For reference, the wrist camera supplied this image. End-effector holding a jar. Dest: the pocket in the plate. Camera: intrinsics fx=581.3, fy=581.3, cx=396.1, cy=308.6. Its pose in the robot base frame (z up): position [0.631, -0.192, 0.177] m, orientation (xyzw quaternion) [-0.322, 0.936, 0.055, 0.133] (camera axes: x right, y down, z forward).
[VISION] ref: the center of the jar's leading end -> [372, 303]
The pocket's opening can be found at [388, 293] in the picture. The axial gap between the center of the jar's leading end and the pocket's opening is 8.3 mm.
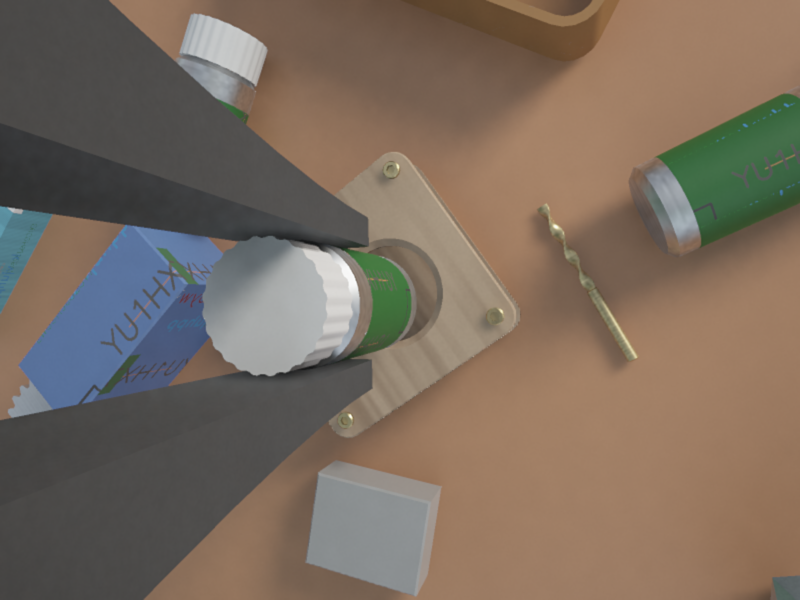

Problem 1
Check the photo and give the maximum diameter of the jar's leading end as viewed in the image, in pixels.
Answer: 80
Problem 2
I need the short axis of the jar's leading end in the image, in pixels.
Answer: 75
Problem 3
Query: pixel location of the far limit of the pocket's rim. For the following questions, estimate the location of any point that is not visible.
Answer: [343, 293]
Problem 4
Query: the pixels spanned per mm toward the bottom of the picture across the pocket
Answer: 3.5
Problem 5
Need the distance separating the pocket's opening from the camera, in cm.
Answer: 16.6 cm
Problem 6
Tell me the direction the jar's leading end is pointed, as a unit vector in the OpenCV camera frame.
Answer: [0.28, -0.02, 0.96]
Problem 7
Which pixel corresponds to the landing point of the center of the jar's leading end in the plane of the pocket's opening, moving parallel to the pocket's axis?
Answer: [382, 302]
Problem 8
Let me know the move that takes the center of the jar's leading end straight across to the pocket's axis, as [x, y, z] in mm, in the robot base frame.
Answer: [0.0, -3.2, 0.0]
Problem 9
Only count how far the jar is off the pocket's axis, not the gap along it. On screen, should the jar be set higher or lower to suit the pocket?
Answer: higher
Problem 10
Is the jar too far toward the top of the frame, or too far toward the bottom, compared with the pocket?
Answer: Too far toward the bottom
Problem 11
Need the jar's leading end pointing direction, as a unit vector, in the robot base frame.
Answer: [0.00, 0.00, -1.00]
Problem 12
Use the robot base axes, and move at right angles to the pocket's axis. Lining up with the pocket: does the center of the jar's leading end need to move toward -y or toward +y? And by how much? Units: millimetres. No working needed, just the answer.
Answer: 3.2 mm -y
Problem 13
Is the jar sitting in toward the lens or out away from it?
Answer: out
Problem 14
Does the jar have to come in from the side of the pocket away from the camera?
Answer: Yes
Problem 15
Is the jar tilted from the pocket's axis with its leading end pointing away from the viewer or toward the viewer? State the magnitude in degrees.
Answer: 0°
